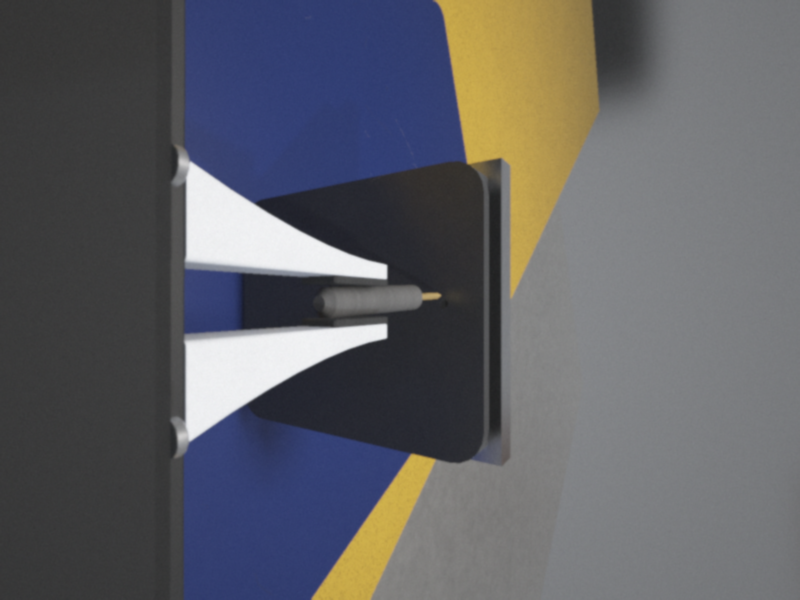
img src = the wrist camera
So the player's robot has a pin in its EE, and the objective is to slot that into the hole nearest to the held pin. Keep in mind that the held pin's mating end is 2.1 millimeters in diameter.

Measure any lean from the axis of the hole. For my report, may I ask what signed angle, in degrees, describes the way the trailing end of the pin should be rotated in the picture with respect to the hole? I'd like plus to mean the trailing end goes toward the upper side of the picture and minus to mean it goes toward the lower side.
+2.5°

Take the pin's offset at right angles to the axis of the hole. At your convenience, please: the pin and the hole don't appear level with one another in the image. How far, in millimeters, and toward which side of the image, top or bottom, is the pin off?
Toward the top, 2.8 mm

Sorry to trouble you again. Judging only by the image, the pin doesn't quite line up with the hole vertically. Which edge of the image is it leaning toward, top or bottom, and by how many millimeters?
Top, 2.8 mm

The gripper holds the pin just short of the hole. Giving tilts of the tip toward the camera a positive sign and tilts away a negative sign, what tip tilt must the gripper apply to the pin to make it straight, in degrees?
-1.9°

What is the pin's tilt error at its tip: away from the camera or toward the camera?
The tip is off by 1.9° toward the camera.
